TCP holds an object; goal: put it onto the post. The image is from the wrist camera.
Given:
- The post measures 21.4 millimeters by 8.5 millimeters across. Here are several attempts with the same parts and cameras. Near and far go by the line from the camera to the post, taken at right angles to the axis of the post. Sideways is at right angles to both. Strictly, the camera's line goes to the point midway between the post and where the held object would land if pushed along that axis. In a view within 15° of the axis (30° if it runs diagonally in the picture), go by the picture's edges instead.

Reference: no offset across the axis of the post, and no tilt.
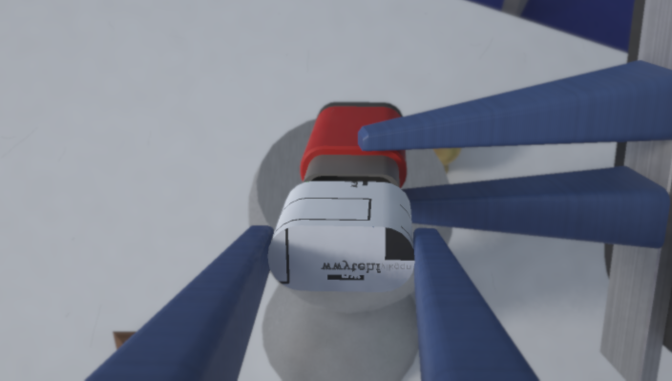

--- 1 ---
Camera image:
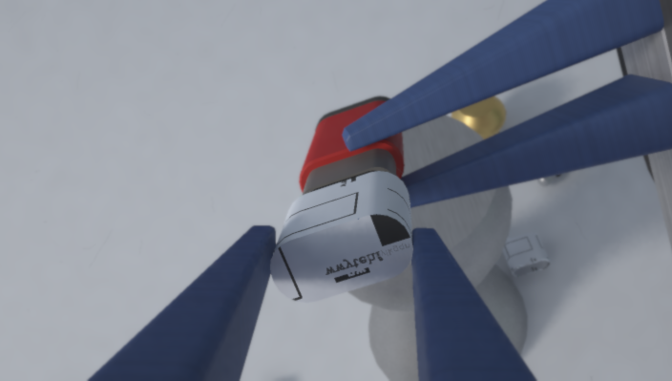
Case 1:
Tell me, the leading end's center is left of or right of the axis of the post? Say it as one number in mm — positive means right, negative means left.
0.5
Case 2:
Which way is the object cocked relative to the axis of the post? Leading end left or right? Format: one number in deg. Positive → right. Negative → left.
0
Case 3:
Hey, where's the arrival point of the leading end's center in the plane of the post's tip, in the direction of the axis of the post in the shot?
(350,194)

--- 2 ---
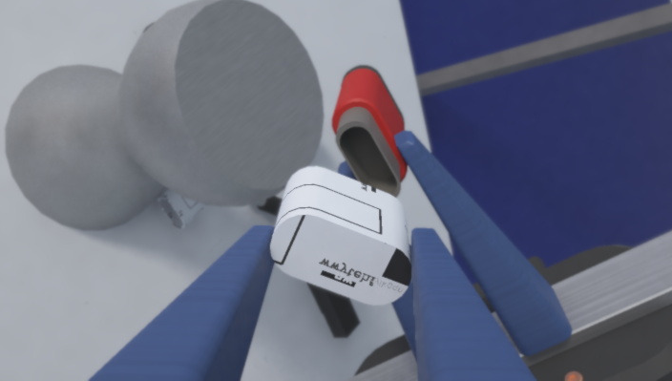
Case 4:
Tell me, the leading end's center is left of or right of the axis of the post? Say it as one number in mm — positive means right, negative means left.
-3.9
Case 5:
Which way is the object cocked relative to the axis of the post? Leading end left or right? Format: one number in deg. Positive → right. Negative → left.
-2
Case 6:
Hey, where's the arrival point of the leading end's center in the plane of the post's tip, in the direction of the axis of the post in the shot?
(350,174)

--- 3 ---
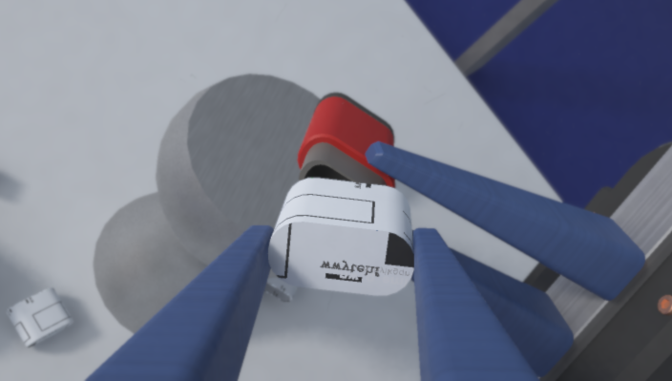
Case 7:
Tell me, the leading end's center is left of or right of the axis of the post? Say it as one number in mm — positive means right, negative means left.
1.5
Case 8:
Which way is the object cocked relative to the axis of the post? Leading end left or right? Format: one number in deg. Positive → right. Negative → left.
0
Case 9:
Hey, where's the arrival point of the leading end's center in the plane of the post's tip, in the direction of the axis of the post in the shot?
(351,189)

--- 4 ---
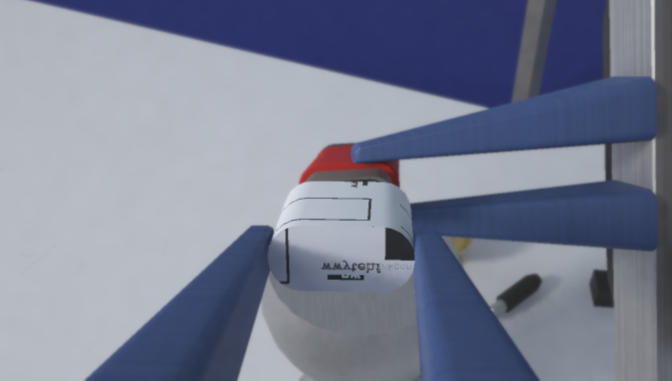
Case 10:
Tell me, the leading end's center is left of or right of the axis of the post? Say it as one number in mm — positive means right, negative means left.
1.9
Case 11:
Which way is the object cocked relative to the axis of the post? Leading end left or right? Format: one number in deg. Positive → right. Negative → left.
-1
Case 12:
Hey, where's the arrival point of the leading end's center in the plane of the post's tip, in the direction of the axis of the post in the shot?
(353,194)

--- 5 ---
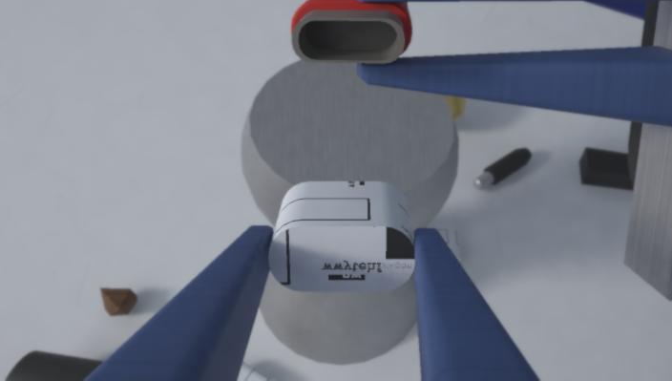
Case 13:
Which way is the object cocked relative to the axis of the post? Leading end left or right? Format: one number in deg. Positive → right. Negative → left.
-2
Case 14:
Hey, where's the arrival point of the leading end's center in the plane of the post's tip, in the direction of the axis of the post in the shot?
(345,208)

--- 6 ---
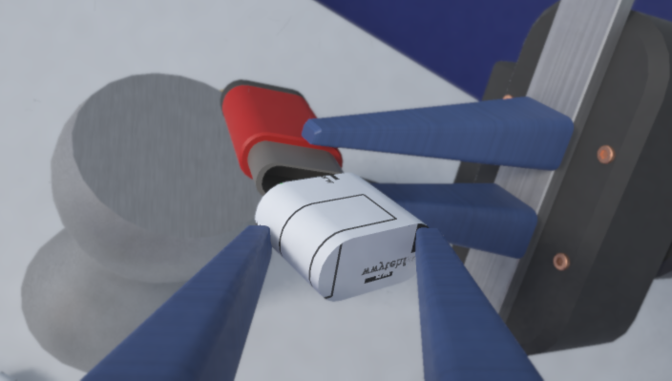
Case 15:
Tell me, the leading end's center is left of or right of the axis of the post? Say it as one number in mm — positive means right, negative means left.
-0.4
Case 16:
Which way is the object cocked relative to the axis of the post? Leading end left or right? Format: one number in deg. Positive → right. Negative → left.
-17
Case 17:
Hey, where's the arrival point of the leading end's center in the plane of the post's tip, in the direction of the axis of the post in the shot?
(296,173)
